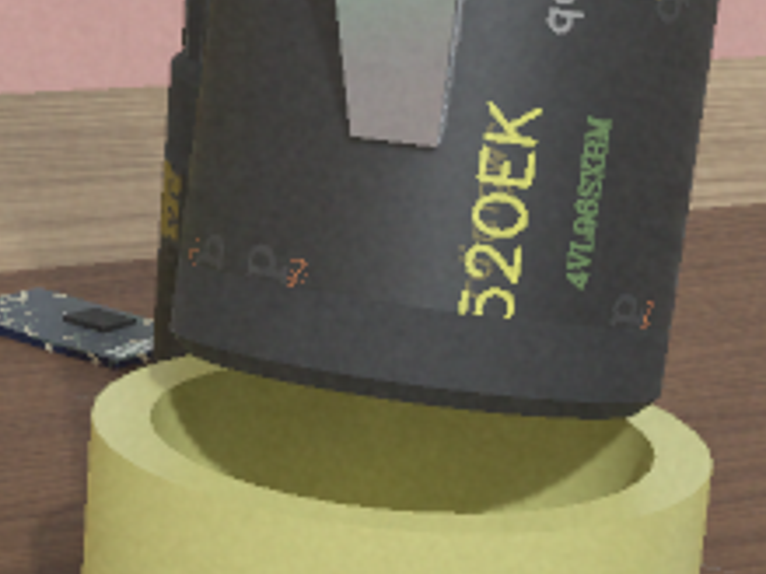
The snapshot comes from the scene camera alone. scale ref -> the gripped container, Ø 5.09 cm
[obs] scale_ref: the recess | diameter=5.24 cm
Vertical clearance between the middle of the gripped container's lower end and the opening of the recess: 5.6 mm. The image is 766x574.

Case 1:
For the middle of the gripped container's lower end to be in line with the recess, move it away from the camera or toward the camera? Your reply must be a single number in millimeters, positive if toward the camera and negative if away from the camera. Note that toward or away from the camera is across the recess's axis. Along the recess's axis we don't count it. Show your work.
Lower end at (413, 379), recess at (403, 431)
Gap along the axis ≈ 5.6 mm
Pushed straight in, it lands at (408, 432)
Its miss has a component of 0.3 px toward the camera
Scale that way ≈ 2.84 px/mm
Offset = 0.3 / 2.84 = 0.1 mm
=> -0.1

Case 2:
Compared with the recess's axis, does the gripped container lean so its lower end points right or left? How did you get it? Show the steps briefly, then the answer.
Lower end at (413, 379)
30 mm back along its center line: (453, 88)
If it were straight, that would be at (438, 92)
The difference has a component of 14.8 px right
At about 9.91 px/mm, that's 14.8 / 9.91 = 1.5 mm
Its rear end leans asin(1.5 / 30) = 3° that way, so its lower end points left
=> Left

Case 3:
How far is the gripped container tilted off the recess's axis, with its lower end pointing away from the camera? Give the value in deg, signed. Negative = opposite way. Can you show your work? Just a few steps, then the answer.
If it were straight, the gripped container would be seen about 74° from end-on
It's seen about 85° from end-on
Its rear end leans 85 - 74 = 11° away from the camera, so its lower end points toward the camera
=> -11

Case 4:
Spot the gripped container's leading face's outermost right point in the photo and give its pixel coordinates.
(637, 411)

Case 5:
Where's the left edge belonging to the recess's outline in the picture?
(151, 409)

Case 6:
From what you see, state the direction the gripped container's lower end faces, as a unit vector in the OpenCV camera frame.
[-0.14, 0.98, 0.14]
